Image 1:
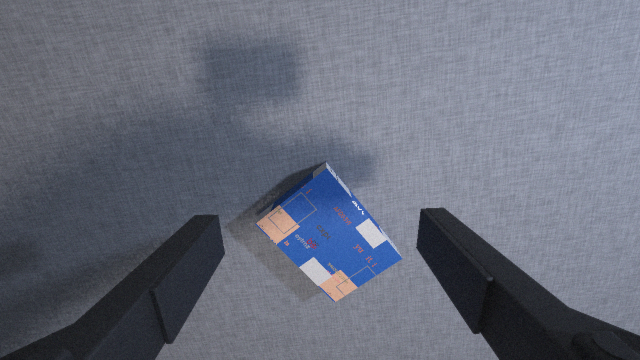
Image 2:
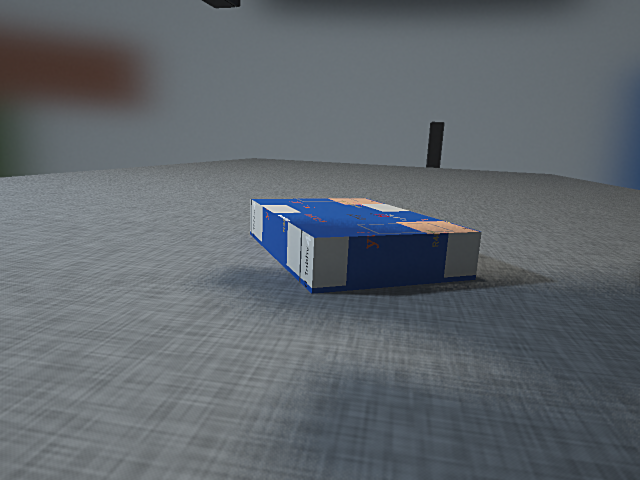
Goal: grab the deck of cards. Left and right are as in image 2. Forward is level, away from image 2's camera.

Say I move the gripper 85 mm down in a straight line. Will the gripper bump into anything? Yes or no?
No
